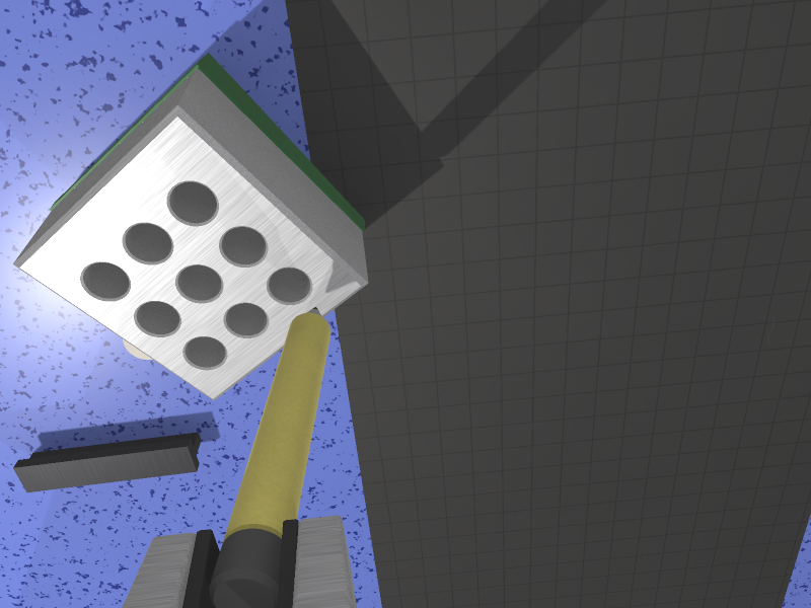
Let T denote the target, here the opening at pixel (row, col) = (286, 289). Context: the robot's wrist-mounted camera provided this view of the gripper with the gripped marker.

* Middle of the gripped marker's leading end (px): (315, 308)
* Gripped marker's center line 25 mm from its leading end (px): (304, 352)
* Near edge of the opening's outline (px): (289, 268)
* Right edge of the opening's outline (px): (310, 287)
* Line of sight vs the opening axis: 33 degrees
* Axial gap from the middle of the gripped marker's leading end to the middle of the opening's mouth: 5.3 mm
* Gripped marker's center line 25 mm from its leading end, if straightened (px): (315, 364)
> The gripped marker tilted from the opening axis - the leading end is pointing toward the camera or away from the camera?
Away
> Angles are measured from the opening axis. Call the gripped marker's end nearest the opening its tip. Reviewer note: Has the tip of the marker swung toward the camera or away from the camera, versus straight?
The tip has swung 8° away from the camera.
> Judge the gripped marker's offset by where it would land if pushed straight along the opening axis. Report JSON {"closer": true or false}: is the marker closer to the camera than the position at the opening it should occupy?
{"closer": false}
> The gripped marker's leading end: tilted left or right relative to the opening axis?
Right
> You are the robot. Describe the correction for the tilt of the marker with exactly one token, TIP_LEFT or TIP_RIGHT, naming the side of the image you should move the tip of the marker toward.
TIP_LEFT
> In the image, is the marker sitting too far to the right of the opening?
Yes
